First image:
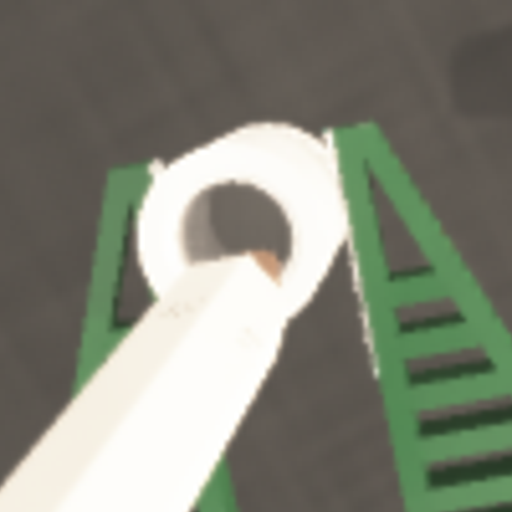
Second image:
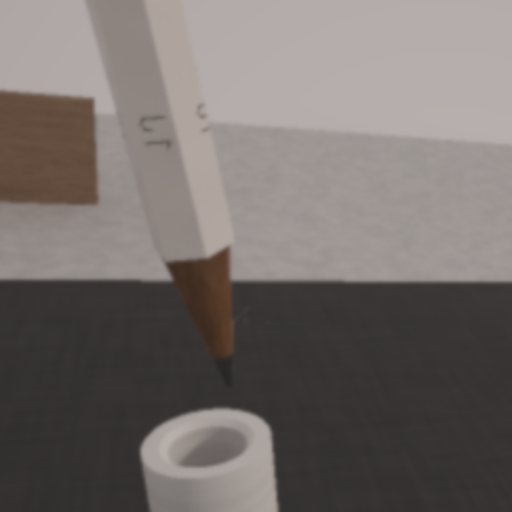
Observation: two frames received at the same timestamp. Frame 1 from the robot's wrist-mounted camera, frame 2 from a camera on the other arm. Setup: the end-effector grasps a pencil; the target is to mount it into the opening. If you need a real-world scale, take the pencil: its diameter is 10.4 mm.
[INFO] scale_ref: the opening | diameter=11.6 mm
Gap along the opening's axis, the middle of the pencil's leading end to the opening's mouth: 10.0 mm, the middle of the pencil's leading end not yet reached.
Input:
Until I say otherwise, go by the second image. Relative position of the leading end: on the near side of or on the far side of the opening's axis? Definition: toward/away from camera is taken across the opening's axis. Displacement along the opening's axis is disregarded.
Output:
near side

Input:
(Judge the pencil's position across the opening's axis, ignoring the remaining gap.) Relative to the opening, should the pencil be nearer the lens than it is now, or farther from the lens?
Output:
Farther

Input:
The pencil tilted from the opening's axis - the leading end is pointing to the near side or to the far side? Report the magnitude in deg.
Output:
4° to the far side
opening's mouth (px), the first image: (233, 240)
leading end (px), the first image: (271, 253)
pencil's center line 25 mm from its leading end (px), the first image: (223, 322)
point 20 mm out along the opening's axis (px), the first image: (208, 264)
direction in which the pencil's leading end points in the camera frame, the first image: [0.02, -0.34, 0.94]
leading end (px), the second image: (229, 385)
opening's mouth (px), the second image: (207, 441)
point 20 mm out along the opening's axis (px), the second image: (191, 317)
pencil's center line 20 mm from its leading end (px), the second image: (197, 257)
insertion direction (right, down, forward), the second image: [-0.02, 0.92, 0.40]
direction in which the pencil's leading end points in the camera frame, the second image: [0.07, 0.87, 0.49]
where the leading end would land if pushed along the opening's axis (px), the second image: (236, 445)
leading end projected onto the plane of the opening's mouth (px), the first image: (280, 241)
